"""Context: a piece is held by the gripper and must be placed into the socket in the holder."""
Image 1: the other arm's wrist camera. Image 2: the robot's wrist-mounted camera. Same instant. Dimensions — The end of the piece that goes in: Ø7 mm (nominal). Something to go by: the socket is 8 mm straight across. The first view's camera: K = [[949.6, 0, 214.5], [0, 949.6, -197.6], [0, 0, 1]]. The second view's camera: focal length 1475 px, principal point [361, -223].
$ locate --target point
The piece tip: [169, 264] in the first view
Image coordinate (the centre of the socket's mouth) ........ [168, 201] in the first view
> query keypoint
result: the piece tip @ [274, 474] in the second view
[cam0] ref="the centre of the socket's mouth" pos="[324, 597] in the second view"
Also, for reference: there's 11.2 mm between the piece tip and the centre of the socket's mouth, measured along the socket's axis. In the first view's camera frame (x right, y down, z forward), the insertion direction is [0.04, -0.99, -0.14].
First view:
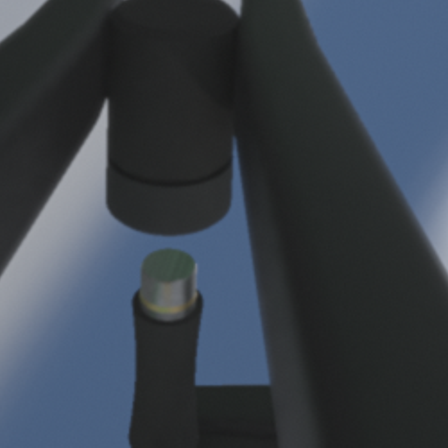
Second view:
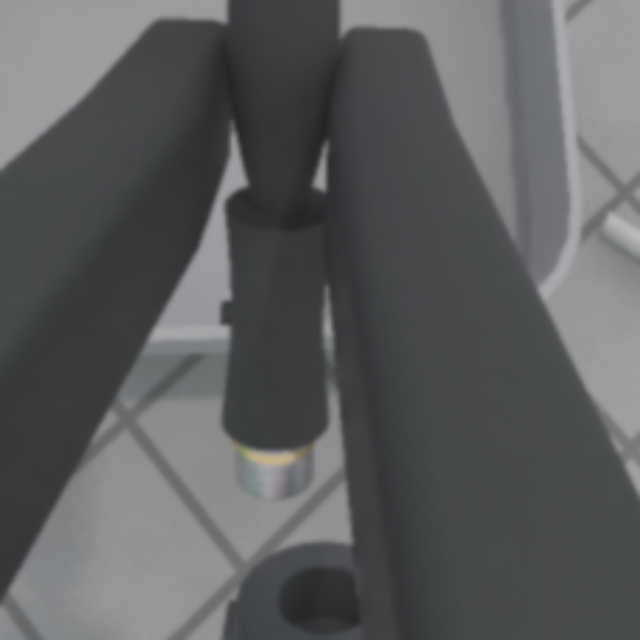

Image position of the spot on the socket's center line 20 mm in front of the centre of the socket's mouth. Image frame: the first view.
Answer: [163, 353]
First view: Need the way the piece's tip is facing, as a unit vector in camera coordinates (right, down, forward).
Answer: [0.04, -0.99, -0.14]
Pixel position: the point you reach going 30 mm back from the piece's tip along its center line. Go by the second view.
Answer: [281, 135]
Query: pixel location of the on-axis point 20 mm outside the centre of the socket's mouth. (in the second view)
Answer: [331, 381]
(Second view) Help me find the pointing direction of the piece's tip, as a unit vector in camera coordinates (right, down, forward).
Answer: [-0.03, 0.99, 0.17]
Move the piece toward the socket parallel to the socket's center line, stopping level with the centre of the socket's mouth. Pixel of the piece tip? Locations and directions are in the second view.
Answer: [271, 594]
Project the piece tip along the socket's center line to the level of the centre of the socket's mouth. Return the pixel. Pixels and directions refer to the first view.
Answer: [171, 181]
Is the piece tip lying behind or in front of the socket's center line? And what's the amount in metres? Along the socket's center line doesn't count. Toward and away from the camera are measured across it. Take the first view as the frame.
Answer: Behind, 0.005 m
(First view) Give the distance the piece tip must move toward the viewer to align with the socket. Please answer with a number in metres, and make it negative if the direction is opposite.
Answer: 0.005
